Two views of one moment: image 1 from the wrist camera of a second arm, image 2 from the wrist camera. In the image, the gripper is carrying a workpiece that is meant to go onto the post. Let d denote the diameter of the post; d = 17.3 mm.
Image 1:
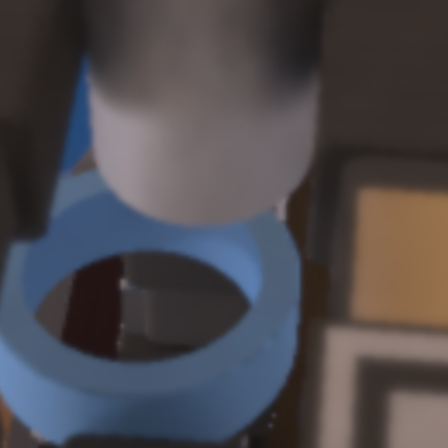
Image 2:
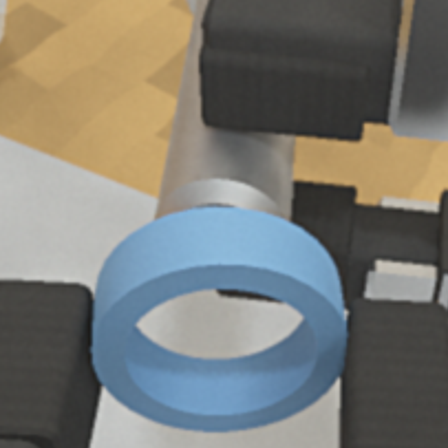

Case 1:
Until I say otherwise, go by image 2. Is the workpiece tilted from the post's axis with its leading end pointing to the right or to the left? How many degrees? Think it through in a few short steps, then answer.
Leading end at (219, 299)
10 mm back along its center line: (222, 367)
If it were straight, that would be at (211, 367)
The difference has a component of 11.9 px to the right
At about 9.51 px/mm, that's 11.9 / 9.51 = 1.3 mm
Its back end leans asin(1.3 / 10) = 7° that way, so its leading end points to the left
So: Left, 7°
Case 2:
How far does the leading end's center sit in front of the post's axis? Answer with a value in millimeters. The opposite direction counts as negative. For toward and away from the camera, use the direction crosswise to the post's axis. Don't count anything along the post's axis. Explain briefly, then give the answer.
Image 2: leading end at (219, 299), post at (220, 244)
Image 1: leading end at (142, 269), post at (204, 154)
Let g be the gap along the axis, d the offset away from image 2's camera, and s the offset to the right in image 2
s ≈ 0.7 mm
In image 2 it looks 6.0 mm out along the axis: 0.68 g + 0.74 d = 6.0
In image 1 it looks -5.2 mm across the axis (right is positive): 1.0 d + 0.01 s = -5.2
Solving: g = 14.5 mm, d = -5.2 mm
So: 5.2
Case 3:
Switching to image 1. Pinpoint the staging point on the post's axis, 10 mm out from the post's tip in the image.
(203, 230)
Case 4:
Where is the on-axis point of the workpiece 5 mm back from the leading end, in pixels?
(144, 307)
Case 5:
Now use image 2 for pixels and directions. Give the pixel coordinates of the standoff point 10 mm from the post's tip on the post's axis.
(212, 301)
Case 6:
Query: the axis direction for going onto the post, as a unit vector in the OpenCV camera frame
[0.03, -0.79, 0.62]
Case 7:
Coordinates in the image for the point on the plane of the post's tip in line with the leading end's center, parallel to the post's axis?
(229, 213)
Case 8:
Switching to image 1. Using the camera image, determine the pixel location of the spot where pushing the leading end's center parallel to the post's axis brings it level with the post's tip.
(138, 162)
